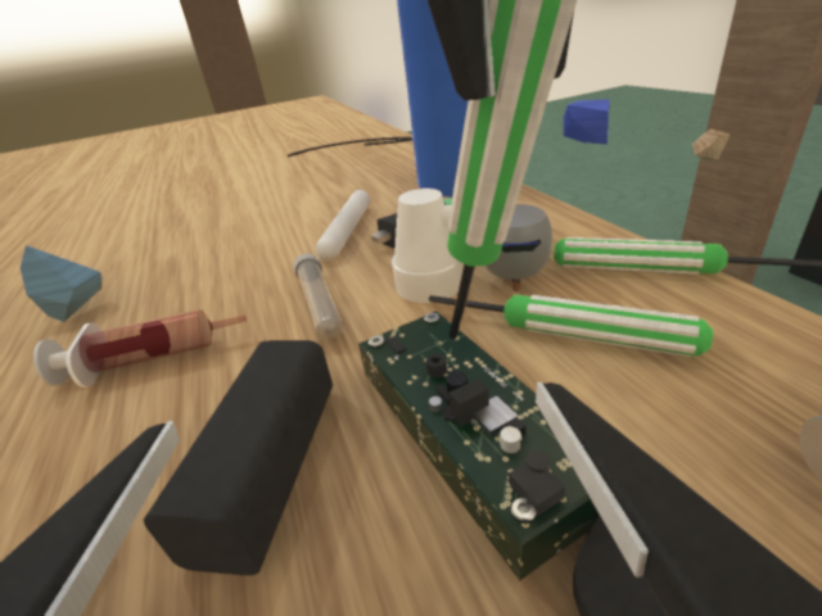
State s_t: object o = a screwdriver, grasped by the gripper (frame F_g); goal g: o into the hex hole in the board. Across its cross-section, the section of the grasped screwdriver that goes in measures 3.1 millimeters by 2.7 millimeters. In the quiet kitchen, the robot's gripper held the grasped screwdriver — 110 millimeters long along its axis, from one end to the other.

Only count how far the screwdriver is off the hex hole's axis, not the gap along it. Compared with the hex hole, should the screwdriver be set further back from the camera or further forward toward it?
Further forward
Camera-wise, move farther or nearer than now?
Nearer
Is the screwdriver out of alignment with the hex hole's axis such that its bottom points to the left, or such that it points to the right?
Left
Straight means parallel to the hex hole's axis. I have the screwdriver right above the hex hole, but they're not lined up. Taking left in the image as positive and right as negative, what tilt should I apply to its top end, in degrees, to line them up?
10°
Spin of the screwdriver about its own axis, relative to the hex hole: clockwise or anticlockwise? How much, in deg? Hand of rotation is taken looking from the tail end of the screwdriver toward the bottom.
Can't tell exactly from this view: somewhere between 33° clockwise and 16° anticlockwise. A closer look or another angle would help.
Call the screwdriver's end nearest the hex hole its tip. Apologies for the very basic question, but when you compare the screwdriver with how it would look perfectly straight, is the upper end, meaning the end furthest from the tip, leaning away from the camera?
No
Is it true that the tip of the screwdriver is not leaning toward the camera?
Yes
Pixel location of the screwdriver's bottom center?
[453, 335]
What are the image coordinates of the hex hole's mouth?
[435, 359]
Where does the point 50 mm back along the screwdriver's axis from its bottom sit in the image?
[481, 211]
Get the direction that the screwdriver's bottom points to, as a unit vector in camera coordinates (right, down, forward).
[-0.06, 0.63, 0.77]
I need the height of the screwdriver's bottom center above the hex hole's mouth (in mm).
8 mm
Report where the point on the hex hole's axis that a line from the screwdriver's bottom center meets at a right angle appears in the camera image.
[433, 340]
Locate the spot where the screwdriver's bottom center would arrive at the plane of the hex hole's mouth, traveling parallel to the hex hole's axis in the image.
[454, 355]
